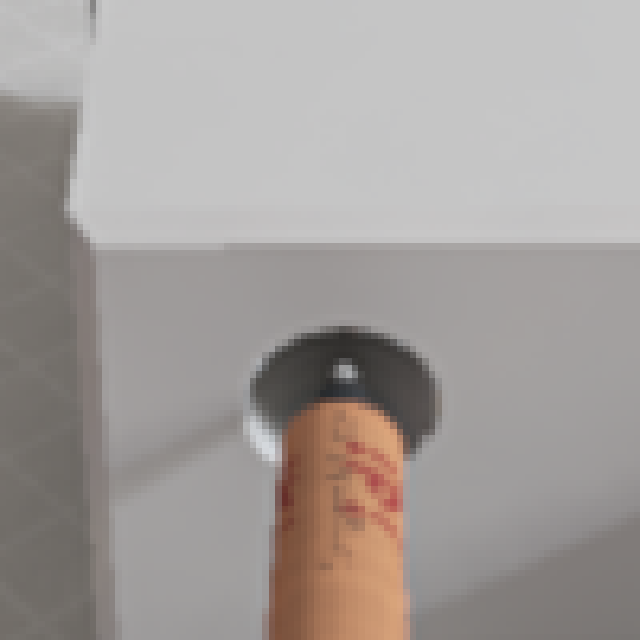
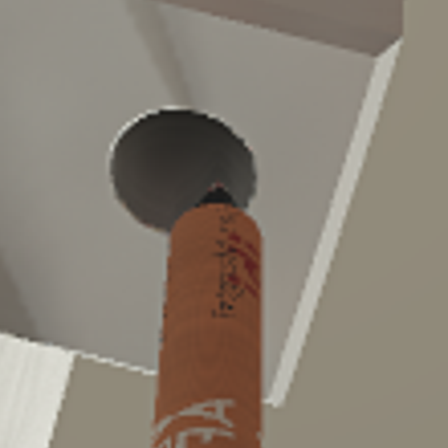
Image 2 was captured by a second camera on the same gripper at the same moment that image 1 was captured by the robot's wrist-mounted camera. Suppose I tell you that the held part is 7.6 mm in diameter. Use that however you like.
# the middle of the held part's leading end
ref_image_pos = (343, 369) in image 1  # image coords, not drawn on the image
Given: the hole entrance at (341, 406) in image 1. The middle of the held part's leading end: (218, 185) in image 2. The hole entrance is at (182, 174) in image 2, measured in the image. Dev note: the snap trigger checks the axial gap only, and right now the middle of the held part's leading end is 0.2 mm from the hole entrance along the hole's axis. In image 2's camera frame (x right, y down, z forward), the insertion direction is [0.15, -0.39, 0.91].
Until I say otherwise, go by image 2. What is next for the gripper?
Swing the held part's tail end 5.1° left and 2.6° away from the camera, pivoting on its leading end. Shift the held part 3 mm left. Then push it straight in.
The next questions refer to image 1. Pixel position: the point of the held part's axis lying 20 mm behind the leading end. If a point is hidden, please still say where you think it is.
(337, 563)
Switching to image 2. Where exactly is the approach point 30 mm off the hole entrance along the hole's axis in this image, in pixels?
(125, 391)
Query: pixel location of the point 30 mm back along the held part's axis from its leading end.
(209, 398)
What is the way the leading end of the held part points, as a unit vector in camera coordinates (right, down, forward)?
[0.05, -0.37, 0.93]
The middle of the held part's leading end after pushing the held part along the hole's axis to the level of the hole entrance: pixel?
(218, 184)
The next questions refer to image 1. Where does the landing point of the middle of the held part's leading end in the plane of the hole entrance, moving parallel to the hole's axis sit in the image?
(343, 367)
